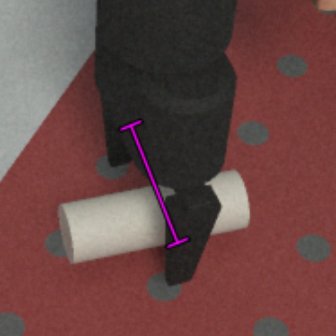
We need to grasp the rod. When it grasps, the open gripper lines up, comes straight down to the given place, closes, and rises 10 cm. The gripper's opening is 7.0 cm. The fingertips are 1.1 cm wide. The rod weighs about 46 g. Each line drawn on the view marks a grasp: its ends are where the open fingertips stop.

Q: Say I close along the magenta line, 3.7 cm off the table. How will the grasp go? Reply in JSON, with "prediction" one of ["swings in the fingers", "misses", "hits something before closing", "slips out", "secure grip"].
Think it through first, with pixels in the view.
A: Open fingertips: [130, 125] and [177, 242]
Way in: clear.
Between the pads: nothing. They close 0.9 cm short of it.
Answer: {"prediction": "misses"}
